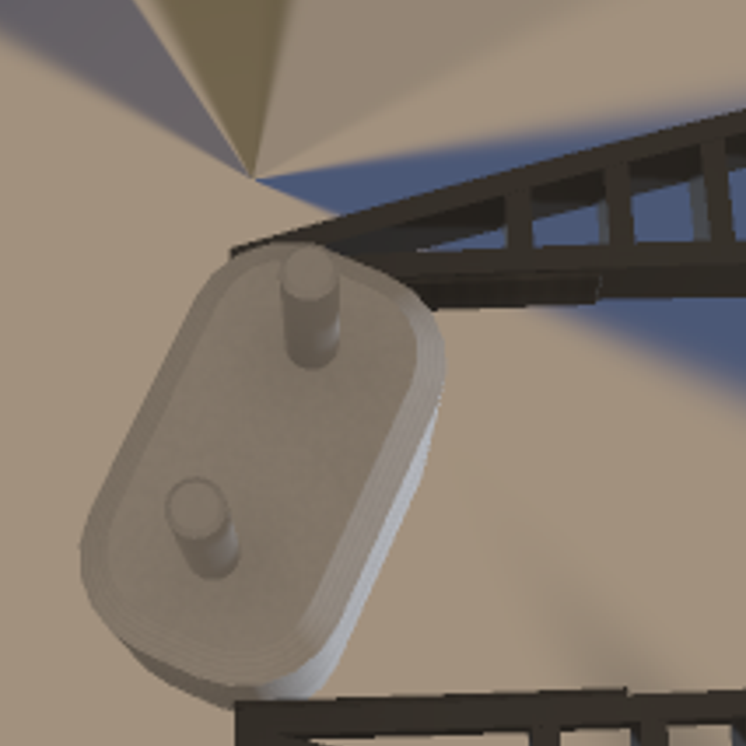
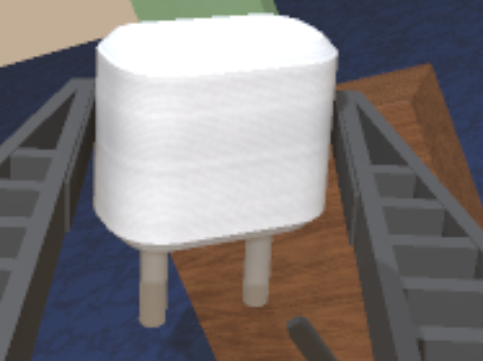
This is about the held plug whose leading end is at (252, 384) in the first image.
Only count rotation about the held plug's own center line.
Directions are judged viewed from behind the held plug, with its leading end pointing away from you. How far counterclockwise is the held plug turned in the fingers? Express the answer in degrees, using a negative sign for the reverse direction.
25.5
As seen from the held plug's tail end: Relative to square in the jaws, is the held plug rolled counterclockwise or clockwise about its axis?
Counterclockwise
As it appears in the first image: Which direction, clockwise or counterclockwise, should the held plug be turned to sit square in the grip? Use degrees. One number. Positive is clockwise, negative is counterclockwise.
-25.5
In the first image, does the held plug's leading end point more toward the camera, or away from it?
Toward
